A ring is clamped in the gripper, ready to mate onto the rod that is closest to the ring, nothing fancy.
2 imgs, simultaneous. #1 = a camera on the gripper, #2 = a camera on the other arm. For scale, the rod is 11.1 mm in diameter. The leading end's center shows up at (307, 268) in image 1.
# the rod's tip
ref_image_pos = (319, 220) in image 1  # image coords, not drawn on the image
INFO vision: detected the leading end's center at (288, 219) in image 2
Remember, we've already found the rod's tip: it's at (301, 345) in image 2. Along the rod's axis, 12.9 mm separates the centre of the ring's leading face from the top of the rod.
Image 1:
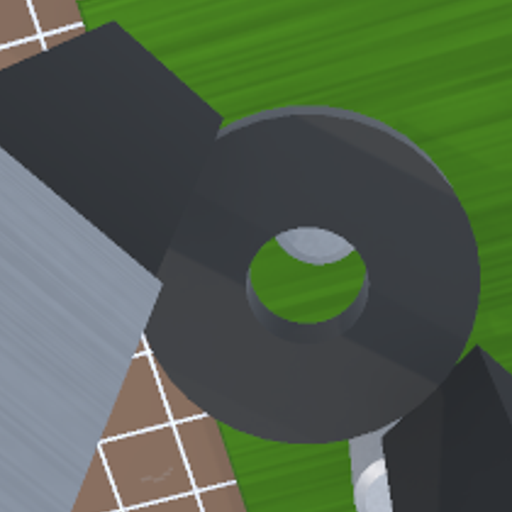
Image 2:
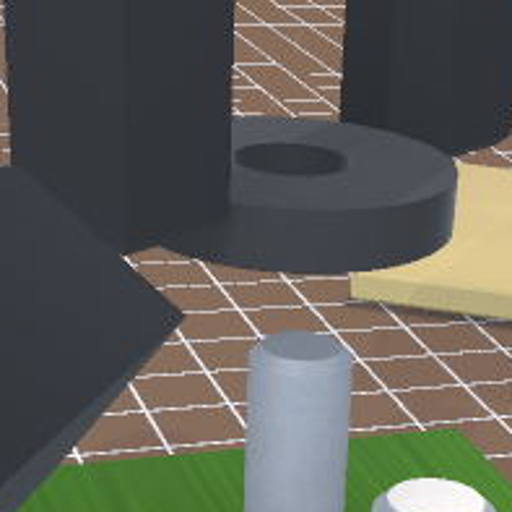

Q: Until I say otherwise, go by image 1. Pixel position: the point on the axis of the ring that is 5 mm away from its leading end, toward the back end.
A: (307, 283)
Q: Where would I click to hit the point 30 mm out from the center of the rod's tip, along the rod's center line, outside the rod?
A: (324, 305)
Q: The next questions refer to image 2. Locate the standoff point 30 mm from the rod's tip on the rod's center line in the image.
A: (315, 48)
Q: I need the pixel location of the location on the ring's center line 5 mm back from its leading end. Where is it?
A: (290, 170)
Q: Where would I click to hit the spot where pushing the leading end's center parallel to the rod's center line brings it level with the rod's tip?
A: (283, 339)
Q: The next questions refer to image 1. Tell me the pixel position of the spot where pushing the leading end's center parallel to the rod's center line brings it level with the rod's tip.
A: (306, 235)
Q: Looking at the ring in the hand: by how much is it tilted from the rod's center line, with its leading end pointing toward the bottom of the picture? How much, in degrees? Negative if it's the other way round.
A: 0
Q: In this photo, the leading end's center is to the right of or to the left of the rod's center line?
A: left
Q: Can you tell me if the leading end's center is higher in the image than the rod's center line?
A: no
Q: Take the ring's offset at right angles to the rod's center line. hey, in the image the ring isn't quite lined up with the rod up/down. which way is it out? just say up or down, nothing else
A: down
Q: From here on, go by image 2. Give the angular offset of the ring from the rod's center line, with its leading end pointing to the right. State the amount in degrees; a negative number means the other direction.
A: 0
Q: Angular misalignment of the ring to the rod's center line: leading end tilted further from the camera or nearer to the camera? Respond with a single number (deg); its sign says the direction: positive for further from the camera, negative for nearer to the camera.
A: 0
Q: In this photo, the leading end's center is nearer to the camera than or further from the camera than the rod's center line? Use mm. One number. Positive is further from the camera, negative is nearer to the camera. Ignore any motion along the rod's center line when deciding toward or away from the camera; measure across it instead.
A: 1.3
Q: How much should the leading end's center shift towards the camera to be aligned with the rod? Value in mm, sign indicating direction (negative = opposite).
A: 1.3
